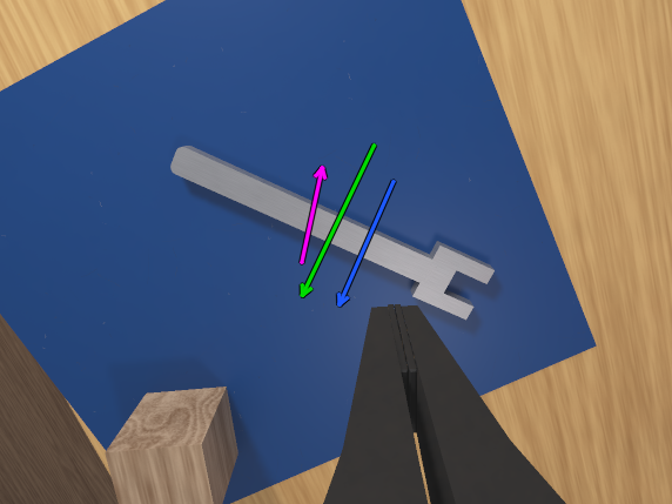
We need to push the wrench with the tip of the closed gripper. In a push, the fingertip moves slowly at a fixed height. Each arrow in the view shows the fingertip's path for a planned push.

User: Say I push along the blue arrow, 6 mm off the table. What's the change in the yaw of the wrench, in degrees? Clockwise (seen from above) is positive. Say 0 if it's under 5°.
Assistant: 30
